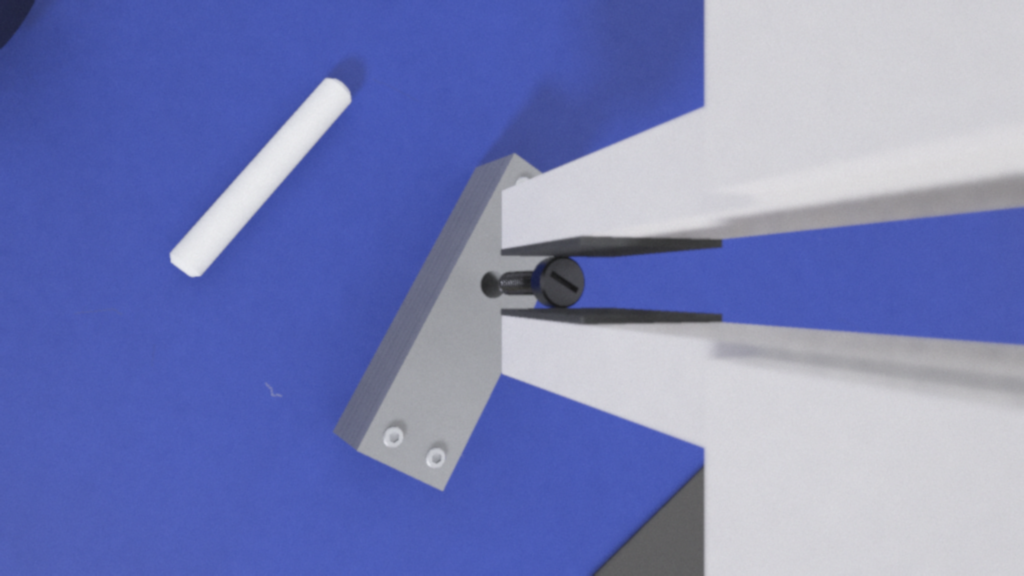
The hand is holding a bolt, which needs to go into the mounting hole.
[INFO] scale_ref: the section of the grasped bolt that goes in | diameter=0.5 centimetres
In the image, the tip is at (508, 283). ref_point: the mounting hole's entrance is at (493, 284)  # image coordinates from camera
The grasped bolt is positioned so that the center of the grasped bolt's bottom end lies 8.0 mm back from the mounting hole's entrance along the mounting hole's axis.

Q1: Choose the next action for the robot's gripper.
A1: It's lined up and straight, so guide it straight in.

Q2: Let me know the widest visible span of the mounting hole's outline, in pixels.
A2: 28

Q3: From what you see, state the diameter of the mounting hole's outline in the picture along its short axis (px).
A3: 25

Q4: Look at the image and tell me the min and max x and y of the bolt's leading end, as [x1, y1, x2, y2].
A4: [498, 272, 518, 295]

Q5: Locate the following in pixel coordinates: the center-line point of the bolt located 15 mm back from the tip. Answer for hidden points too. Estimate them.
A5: (544, 282)

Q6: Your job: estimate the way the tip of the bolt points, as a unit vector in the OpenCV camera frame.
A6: [-0.46, 0.01, 0.89]

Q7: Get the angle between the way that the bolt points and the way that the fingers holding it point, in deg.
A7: 8

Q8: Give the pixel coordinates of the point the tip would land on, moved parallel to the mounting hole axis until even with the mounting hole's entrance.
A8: (492, 283)

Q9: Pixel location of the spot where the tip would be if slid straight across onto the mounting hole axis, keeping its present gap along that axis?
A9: (509, 284)
